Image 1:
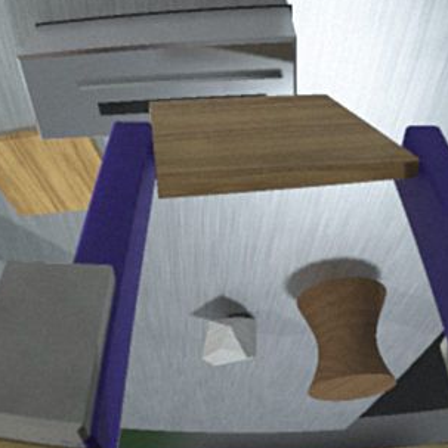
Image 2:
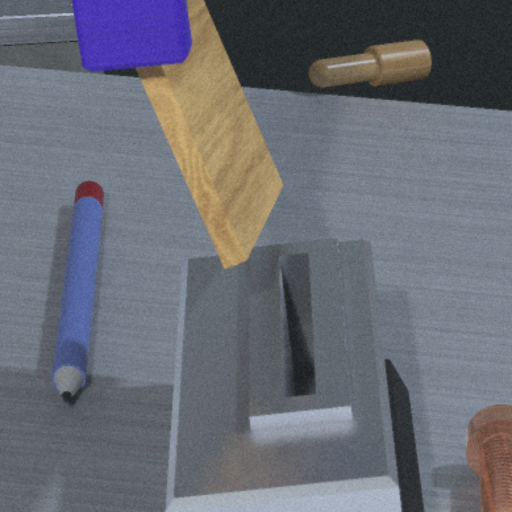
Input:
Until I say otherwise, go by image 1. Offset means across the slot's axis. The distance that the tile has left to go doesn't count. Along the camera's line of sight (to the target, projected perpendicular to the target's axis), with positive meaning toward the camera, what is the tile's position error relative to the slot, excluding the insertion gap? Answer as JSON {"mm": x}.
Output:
{"mm": 10.1}
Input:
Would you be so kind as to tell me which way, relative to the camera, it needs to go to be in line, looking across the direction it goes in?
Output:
Away from the camera
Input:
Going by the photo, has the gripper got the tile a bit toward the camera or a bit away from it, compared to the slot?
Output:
A bit toward the camera, 10.1 mm.
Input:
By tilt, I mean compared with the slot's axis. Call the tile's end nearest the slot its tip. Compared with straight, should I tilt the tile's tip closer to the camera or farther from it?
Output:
Closer to the camera.
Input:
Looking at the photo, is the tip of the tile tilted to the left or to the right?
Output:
To the left.
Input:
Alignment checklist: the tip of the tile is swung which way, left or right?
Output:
left
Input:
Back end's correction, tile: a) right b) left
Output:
b
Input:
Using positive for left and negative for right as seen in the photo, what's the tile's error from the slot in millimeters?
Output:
-22.6 mm
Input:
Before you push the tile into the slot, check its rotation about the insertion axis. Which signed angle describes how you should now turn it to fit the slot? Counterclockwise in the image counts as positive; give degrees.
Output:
+4°
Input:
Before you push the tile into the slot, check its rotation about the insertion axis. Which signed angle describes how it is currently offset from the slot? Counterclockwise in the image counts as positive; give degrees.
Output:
-4°
